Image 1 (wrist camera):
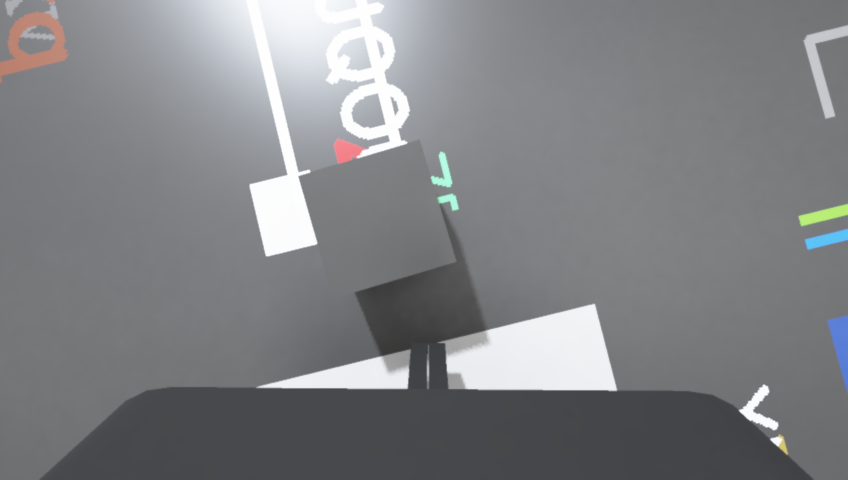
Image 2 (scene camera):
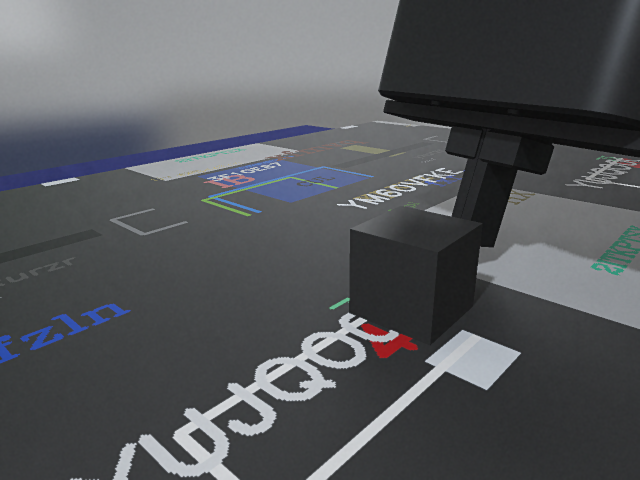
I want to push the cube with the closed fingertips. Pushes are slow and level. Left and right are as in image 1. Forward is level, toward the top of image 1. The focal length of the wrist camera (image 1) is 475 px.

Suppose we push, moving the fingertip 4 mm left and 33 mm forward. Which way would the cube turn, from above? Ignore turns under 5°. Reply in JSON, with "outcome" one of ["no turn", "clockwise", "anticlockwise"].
{"outcome": "anticlockwise"}
